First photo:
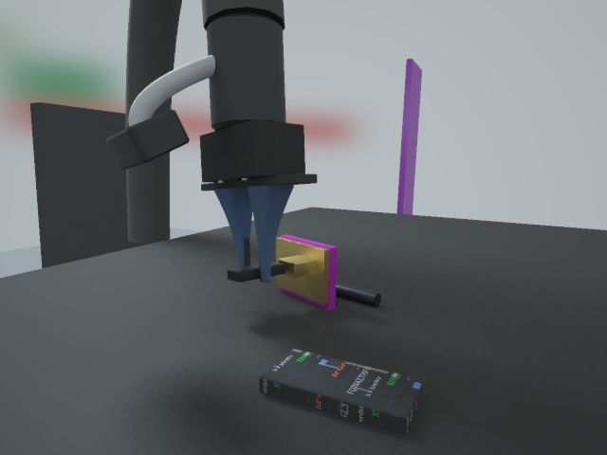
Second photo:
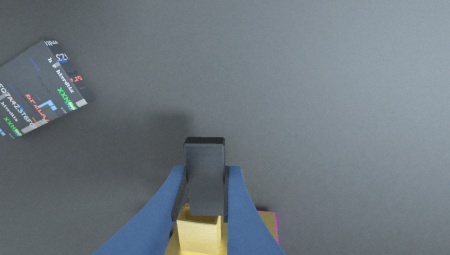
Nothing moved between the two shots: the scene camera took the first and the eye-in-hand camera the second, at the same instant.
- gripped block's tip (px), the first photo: (279, 267)
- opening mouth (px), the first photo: (286, 268)
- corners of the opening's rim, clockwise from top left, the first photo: (279, 260), (293, 265), (293, 276), (278, 270)
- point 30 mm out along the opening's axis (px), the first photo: (255, 273)
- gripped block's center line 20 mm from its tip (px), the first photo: (258, 271)
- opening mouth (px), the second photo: (198, 214)
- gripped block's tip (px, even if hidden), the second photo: (208, 210)
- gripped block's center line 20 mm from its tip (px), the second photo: (206, 181)
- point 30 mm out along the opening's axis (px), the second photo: (195, 169)
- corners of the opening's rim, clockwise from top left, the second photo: (184, 206), (217, 210), (214, 222), (179, 218)
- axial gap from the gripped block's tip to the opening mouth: 3 mm
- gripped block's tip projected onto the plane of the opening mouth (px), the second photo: (208, 215)
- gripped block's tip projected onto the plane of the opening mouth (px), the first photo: (282, 266)
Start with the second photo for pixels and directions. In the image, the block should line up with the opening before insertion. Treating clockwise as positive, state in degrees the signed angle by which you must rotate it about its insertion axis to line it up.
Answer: +7°
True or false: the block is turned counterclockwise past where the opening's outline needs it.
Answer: True
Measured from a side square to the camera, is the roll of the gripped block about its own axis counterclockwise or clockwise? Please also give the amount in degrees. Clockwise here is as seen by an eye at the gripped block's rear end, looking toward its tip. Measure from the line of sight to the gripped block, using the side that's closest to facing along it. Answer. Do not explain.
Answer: 8 degrees clockwise
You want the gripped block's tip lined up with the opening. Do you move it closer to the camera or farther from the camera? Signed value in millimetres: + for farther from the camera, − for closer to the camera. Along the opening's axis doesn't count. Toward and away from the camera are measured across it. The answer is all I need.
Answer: +1
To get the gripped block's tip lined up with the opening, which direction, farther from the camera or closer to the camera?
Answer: farther
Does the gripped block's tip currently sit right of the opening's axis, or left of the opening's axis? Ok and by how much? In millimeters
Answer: 5 mm right
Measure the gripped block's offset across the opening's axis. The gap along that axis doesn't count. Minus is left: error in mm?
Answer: 5 mm
